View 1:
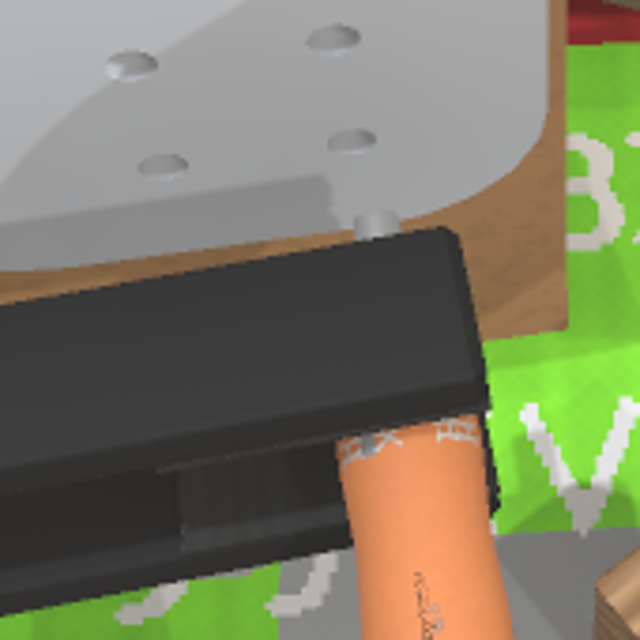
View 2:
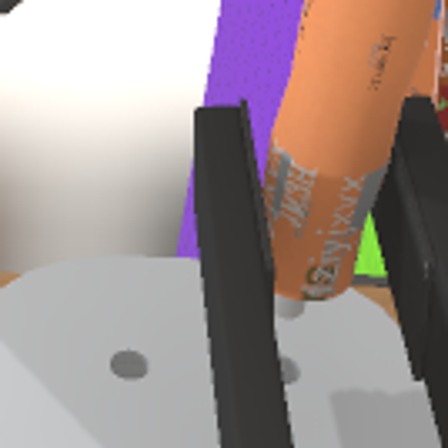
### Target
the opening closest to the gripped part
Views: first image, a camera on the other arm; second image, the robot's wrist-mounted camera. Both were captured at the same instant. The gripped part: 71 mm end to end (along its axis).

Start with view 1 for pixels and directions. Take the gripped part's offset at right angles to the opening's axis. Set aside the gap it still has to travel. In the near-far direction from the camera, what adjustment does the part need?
Move it farther from the camera.
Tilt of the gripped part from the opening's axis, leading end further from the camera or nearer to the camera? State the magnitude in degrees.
Nearer, 4°
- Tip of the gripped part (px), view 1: (375,219)
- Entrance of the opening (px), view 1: (351,142)
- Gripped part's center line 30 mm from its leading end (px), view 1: (427,567)
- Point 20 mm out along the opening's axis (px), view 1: (375,352)
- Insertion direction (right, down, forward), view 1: [-0.16, -0.83, 0.54]
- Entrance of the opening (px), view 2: (280,369)
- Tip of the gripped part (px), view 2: (285,306)
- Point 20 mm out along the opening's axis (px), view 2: (310,230)
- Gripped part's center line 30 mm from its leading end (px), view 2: (351,69)
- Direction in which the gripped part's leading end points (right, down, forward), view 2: [-0.14, 0.79, 0.60]
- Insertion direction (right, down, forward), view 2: [-0.08, 0.78, 0.62]
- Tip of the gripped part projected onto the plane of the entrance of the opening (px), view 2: (274,360)
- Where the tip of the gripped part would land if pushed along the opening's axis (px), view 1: (365,136)
